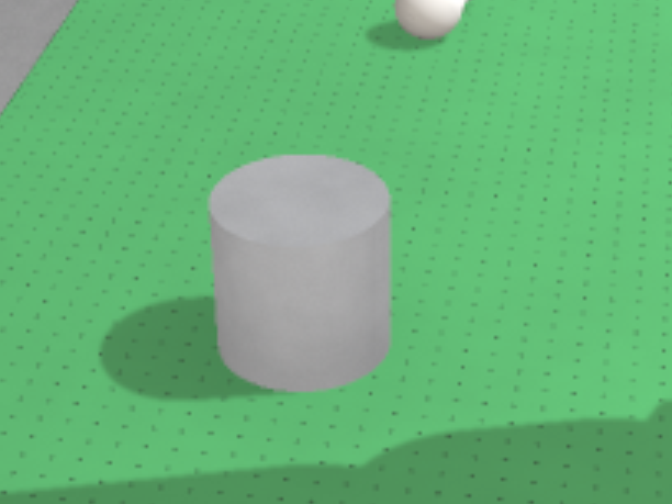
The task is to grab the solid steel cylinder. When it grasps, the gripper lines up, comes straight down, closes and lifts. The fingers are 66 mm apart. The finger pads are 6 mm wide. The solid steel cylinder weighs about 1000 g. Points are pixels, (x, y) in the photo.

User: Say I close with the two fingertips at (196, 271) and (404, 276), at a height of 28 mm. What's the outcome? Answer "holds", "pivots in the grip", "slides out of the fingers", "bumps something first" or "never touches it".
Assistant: holds
